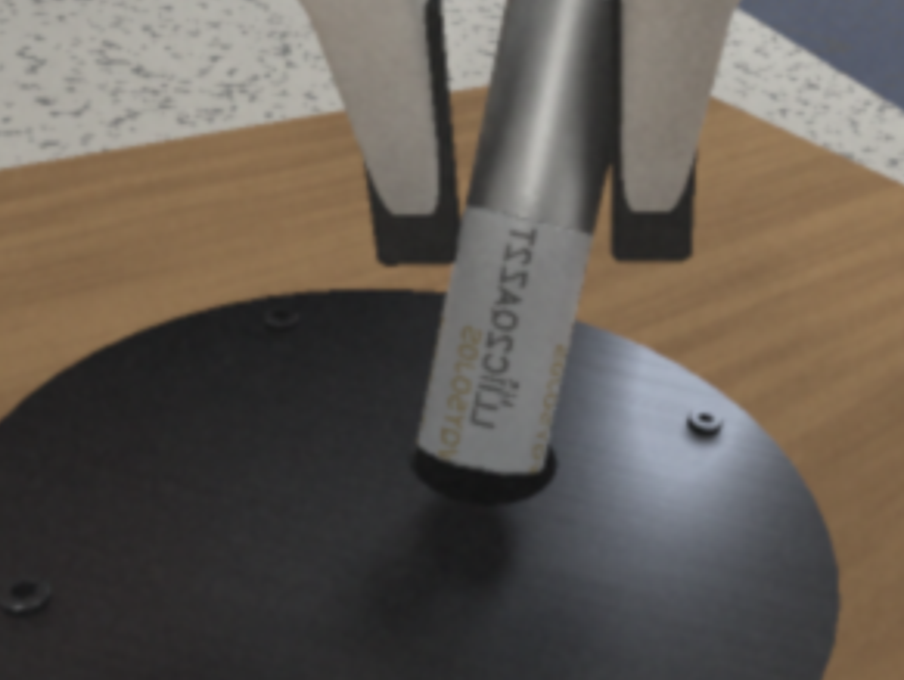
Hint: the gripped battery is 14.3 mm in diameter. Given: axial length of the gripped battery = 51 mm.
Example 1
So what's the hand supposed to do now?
Tilt the gripped battery's upper end 6 degrees to the left and 26 degrees toward the viewer, pivoting on its tip. Move the gripped battery 8.3 mm away from the viewer. Then slide it straight in.
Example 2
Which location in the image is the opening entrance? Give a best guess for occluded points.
[483, 457]
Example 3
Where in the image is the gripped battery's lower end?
[479, 457]
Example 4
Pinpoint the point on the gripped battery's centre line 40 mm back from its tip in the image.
[556, 96]
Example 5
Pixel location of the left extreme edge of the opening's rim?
[415, 450]
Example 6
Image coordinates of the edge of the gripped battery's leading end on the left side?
[417, 444]
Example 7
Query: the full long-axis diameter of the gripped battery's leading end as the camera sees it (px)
127 px
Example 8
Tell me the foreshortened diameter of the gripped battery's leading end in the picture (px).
25 px
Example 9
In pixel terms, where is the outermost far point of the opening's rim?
[487, 418]
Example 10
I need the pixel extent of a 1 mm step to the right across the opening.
8.2
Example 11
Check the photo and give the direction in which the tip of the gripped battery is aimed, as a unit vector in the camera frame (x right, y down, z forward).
[-0.22, 0.96, 0.19]
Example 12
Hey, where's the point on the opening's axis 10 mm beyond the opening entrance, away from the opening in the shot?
[490, 389]
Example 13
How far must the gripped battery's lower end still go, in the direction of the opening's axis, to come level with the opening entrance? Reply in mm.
6.2 mm
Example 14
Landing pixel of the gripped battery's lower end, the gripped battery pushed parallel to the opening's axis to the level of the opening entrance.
[475, 499]
